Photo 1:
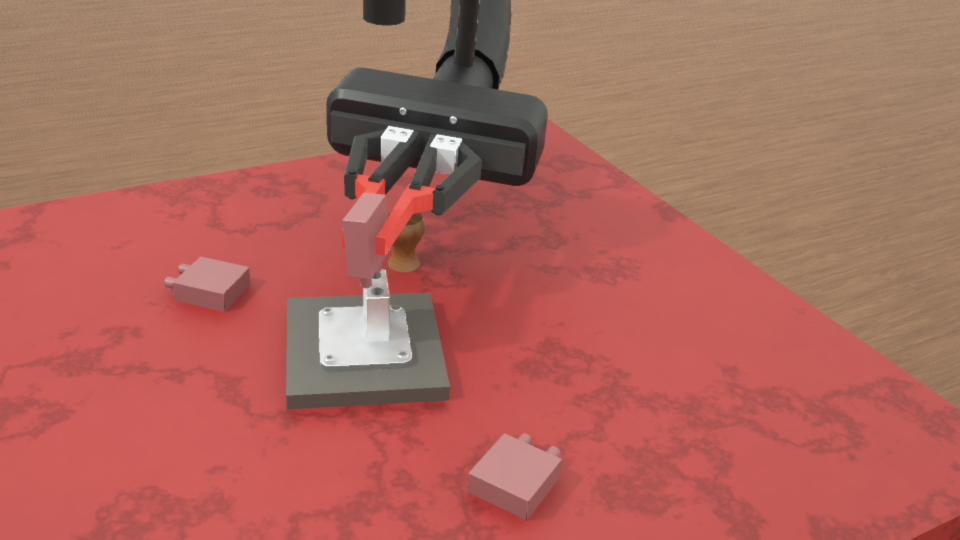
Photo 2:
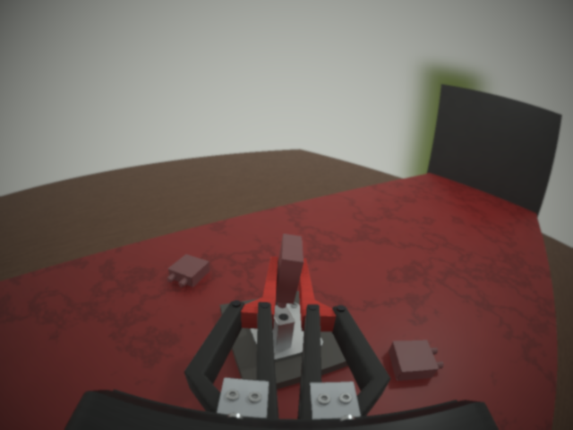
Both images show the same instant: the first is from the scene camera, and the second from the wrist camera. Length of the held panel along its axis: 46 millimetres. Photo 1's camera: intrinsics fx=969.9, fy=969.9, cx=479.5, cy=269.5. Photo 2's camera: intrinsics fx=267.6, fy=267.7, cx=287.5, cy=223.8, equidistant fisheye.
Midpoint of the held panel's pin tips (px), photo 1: (371, 278)
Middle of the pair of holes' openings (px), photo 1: (376, 283)
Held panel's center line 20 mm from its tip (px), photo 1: (368, 247)
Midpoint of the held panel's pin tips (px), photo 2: (282, 298)
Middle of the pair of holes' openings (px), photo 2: (279, 309)
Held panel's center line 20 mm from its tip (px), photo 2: (286, 277)
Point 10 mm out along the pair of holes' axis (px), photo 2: (280, 299)
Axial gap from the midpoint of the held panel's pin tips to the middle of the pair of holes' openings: 6.6 mm
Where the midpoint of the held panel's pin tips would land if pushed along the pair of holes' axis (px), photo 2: (281, 304)
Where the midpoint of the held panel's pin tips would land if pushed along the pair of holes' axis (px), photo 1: (371, 287)
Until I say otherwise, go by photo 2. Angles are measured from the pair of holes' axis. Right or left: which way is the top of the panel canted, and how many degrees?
Right, 5 degrees
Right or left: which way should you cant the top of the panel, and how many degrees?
Left, 5 degrees
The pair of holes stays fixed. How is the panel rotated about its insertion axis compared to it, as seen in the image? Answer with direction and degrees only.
clockwise 22 degrees
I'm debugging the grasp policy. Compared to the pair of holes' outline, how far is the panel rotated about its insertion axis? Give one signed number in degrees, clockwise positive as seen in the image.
22°
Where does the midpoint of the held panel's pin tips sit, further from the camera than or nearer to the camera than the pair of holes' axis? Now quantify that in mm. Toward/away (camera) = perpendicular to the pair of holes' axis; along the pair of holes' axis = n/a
5.6 mm further
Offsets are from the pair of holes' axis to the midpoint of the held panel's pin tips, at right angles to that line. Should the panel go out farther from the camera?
No
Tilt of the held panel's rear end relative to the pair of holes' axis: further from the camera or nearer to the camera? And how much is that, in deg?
0°
